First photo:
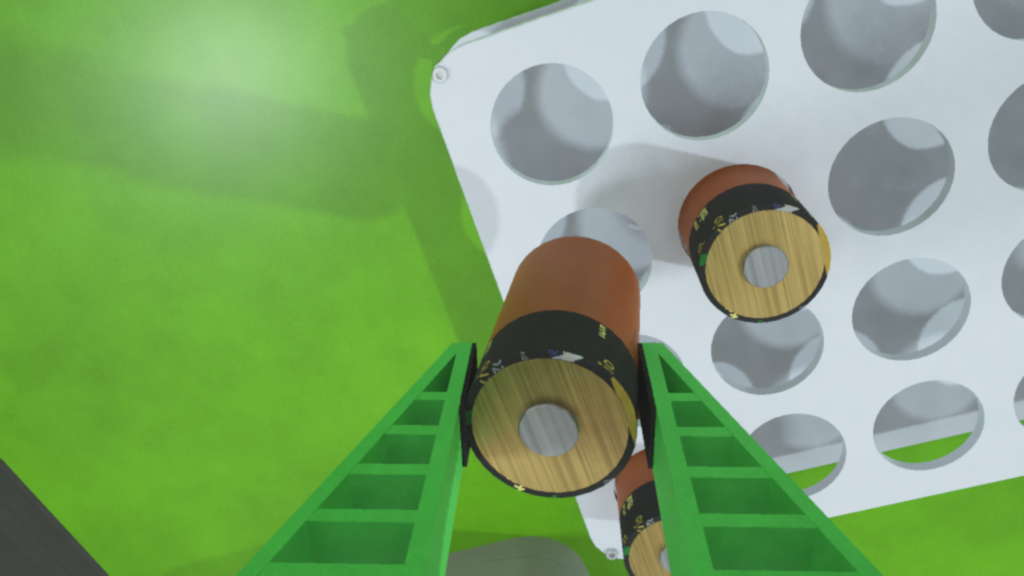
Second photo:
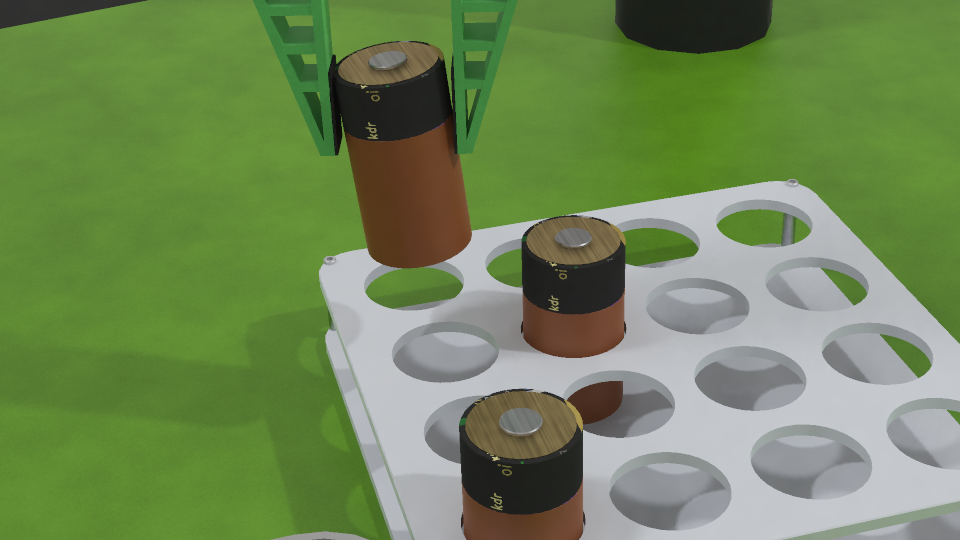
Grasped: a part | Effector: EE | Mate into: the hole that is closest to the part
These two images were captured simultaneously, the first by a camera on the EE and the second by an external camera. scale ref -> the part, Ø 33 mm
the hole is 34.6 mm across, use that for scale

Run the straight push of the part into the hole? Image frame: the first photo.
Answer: Not yet. Tilt the part's rear end 6° right, pivoting on its tip. Move the part 6.0 mm right and 6.6 mm away from the camera. Then slide it straight in.
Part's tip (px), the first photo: (575, 296)
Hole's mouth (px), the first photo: (594, 262)
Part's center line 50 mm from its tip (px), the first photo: (554, 397)
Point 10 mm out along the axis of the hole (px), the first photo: (595, 275)
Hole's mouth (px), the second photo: (445, 351)
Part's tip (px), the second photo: (420, 241)
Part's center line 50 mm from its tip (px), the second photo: (394, 96)
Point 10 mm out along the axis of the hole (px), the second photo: (444, 325)
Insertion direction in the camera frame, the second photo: [0.03, 0.85, 0.52]
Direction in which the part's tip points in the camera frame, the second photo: [0.13, 0.85, 0.51]
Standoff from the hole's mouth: 37.5 mm
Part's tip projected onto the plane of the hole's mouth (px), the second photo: (425, 340)
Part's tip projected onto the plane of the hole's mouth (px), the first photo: (572, 243)
